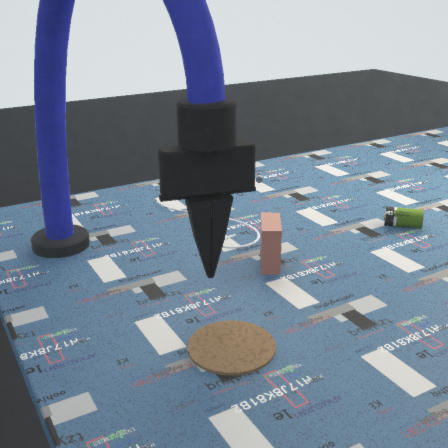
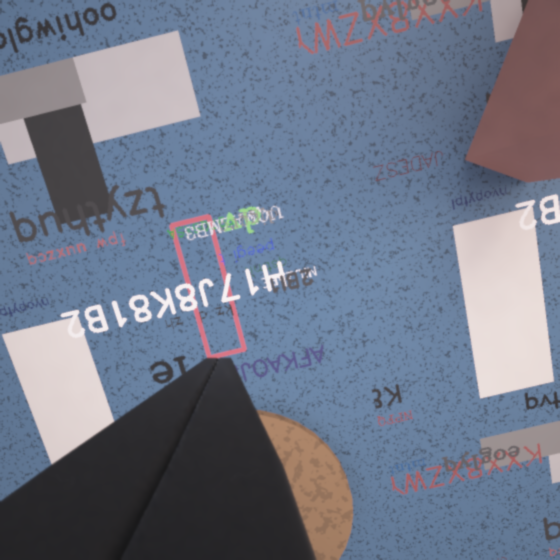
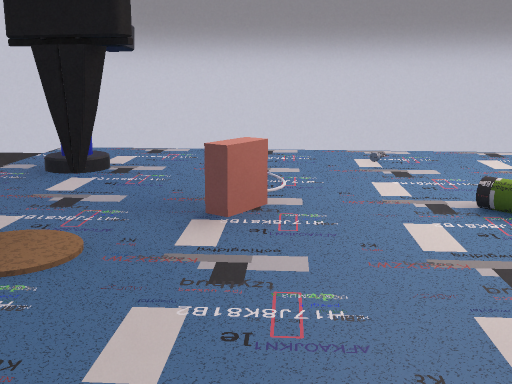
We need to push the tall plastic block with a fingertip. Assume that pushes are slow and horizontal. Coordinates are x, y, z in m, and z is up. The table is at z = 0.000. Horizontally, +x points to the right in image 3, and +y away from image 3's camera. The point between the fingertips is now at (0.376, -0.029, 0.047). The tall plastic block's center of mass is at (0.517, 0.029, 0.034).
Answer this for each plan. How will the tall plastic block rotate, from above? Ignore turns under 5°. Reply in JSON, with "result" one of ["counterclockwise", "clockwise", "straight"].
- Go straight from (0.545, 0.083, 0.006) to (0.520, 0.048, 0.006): {"result": "counterclockwise"}
